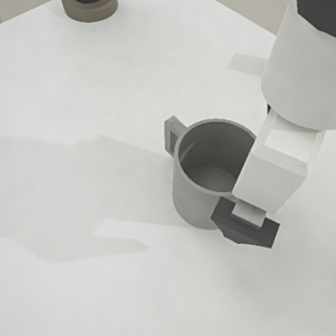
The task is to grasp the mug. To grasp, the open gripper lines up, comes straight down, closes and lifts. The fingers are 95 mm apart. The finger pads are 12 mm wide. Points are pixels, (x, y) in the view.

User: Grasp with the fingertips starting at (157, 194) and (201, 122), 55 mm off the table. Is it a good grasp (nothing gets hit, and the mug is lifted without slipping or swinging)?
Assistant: Yes
